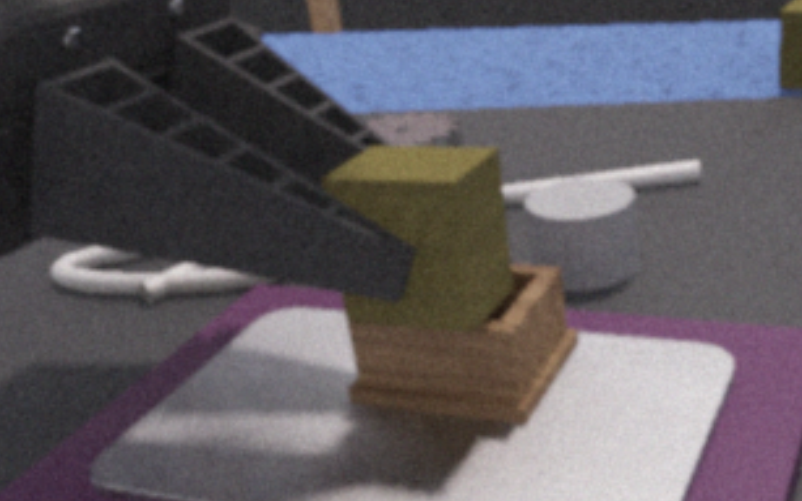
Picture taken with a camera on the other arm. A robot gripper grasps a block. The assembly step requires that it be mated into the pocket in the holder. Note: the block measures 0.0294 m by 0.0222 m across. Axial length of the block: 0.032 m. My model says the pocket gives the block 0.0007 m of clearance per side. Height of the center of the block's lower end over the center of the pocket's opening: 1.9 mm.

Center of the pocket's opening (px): (455, 291)
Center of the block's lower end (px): (431, 305)
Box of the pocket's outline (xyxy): [370, 264, 538, 321]
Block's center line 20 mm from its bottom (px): (419, 217)
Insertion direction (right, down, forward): [0.11, 0.87, 0.47]
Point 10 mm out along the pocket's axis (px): (450, 250)
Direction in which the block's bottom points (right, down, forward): [0.10, 0.90, 0.43]
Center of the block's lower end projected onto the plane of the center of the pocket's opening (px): (432, 313)

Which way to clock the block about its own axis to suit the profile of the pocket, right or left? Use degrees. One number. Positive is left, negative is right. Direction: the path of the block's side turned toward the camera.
0

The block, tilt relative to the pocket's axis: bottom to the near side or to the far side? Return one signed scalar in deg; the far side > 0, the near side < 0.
-3

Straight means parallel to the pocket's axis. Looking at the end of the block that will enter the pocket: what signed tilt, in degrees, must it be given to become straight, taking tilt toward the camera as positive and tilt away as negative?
-3°

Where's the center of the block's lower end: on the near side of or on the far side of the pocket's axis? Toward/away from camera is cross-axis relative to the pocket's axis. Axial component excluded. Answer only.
Near side

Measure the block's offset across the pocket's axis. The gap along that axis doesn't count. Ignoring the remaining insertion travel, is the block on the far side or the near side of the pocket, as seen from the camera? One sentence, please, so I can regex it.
It is on the near side.

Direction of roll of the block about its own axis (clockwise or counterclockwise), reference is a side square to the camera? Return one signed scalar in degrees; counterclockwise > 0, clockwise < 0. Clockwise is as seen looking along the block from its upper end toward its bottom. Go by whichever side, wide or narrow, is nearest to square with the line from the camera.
-28

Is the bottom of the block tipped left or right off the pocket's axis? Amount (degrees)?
1° left
